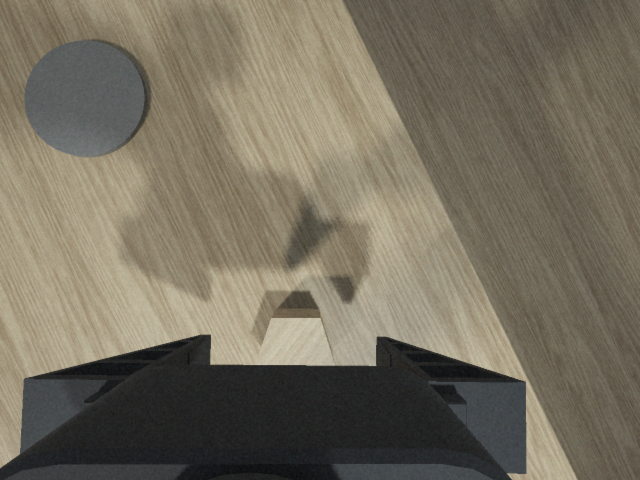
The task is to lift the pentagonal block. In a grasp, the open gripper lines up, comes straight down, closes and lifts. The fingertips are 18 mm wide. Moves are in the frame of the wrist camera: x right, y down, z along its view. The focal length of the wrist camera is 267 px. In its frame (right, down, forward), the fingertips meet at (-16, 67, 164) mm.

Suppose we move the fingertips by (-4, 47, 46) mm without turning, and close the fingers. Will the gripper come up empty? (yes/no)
yes
